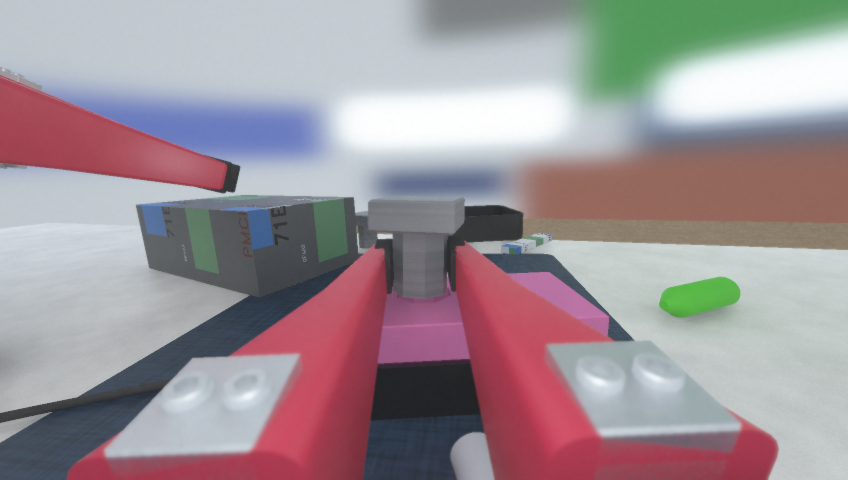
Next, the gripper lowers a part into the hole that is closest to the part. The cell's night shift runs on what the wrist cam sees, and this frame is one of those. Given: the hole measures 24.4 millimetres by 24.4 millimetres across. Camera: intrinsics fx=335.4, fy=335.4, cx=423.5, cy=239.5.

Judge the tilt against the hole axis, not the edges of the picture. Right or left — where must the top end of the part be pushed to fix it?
It must be pushed to the left.
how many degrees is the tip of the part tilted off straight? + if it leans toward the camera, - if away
+2°
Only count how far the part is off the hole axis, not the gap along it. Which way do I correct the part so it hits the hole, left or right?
right
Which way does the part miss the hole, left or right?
left
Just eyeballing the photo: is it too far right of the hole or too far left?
It's too far left.
